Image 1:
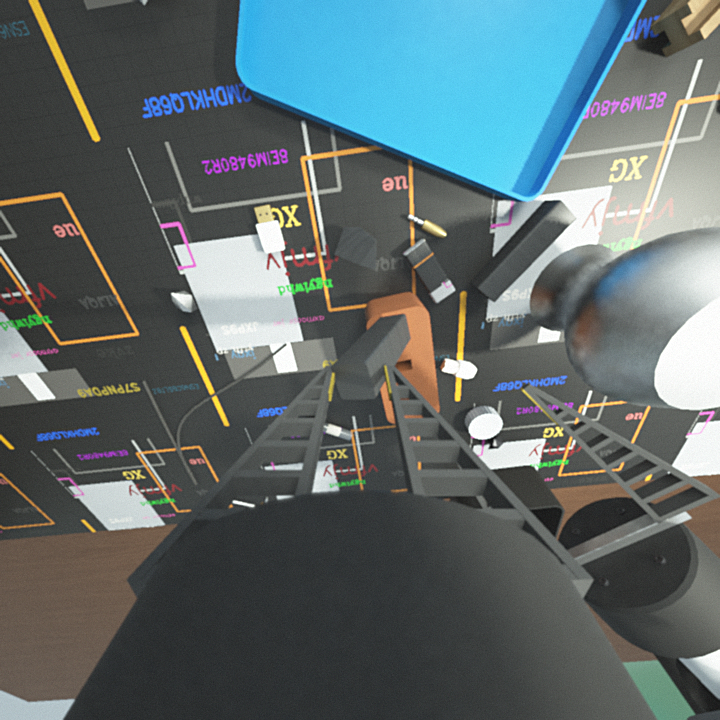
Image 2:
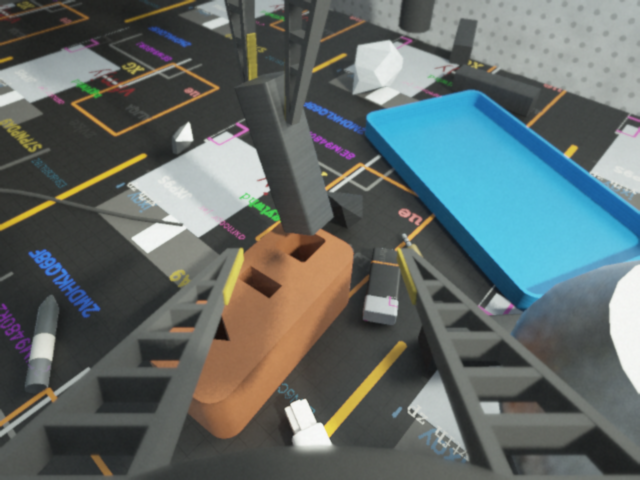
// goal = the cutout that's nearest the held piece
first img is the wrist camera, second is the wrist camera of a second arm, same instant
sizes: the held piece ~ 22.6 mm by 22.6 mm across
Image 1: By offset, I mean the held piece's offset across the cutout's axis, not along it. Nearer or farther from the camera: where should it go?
farther
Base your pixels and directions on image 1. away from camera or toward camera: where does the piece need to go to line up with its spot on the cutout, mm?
away from camera, 6.1 mm
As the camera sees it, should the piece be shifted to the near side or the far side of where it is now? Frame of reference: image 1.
the far side
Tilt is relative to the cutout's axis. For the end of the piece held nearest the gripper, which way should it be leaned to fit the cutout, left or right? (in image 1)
right
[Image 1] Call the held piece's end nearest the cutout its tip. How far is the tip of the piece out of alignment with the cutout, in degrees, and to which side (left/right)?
22.1 degrees, right
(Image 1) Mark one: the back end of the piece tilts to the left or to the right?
left
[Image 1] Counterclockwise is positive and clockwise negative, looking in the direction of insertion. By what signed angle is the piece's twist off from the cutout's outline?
+3.8°
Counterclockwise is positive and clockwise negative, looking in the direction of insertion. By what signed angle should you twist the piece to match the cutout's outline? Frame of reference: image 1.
-3.8°
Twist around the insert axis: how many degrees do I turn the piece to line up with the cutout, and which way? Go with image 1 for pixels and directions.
3.8°, clockwise
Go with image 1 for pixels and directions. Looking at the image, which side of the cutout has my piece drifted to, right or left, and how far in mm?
Right, 2.3 mm
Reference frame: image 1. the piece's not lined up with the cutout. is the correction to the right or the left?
to the left
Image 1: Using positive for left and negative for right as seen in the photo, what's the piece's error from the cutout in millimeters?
-2.3 mm
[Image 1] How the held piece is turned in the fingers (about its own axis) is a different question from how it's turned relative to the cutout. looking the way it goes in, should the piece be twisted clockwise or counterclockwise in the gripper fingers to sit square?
clockwise
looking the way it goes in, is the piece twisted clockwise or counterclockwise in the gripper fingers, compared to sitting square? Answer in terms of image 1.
counterclockwise
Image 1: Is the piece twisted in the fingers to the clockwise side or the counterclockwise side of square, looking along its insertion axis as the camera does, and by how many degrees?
the counterclockwise side, 16.6 degrees
